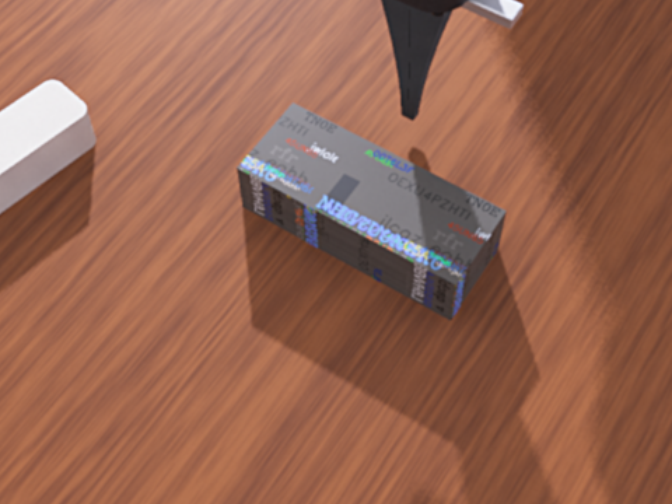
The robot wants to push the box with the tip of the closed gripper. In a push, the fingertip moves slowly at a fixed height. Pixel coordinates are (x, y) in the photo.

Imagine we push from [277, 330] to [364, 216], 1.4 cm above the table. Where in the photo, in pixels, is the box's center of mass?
[369, 208]

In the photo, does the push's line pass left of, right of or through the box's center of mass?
Through it

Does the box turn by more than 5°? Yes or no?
No
